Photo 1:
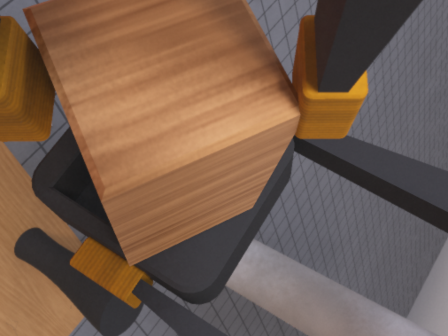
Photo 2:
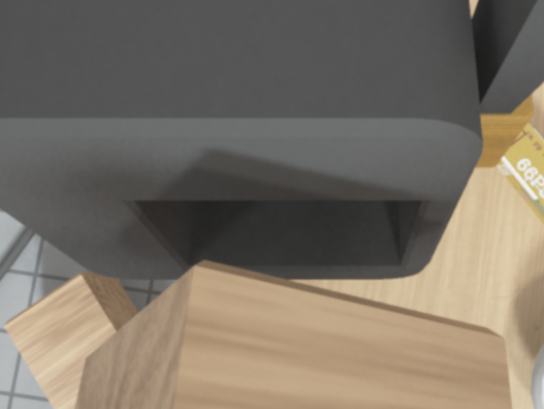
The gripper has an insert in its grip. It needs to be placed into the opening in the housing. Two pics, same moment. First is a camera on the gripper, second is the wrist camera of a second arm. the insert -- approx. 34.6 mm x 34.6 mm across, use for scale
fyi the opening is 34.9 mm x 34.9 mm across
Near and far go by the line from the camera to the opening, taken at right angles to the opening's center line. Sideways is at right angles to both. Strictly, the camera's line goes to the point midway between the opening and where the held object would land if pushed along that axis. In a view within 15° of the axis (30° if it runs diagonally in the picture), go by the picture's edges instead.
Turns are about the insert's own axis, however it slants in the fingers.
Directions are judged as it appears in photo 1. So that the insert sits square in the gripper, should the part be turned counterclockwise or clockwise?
clockwise
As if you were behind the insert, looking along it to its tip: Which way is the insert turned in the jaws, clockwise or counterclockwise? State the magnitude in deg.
counterclockwise, 26.2°
